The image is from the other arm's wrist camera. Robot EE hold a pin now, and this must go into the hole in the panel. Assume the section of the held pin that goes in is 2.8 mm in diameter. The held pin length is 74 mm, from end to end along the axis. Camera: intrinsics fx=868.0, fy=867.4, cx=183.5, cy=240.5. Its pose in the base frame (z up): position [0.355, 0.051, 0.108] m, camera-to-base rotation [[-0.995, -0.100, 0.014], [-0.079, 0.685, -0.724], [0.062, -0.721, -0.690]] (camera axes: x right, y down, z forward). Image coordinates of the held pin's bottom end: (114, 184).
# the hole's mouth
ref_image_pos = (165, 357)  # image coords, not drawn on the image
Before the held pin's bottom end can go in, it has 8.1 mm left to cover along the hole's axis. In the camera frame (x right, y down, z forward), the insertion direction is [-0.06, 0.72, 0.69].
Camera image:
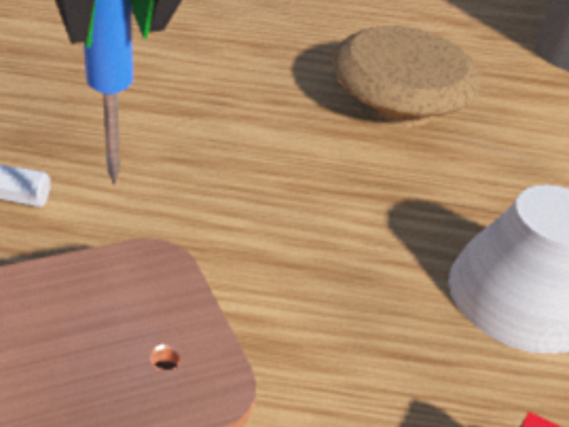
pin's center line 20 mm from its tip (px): (110, 106)
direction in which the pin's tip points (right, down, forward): [-0.03, 0.68, 0.73]
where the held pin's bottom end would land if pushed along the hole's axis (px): (113, 213)

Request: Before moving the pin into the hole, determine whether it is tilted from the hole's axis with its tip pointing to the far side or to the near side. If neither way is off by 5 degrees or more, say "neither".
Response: neither

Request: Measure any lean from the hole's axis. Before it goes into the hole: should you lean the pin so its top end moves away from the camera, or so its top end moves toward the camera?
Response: away

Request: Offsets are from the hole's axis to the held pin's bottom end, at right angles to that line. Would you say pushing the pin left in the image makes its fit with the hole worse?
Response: Yes

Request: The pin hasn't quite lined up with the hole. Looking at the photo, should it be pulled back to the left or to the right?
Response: It should be pulled back to the right.

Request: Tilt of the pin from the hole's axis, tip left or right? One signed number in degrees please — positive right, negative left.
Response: 2

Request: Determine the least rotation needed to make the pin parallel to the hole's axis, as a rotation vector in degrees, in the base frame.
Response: [3, -2, 0]

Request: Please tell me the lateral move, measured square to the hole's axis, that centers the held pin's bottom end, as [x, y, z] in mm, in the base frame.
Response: [-14.5, 37.0, 0.0]

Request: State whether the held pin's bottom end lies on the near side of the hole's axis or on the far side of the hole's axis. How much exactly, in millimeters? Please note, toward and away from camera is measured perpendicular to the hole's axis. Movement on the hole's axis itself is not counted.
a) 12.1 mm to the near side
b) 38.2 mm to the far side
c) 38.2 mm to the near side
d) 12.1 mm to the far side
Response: b

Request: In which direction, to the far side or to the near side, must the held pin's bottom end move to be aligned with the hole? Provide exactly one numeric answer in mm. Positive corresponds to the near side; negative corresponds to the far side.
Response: 38.2

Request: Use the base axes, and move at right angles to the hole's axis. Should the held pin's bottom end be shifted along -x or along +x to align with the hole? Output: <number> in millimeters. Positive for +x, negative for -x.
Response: -14.5
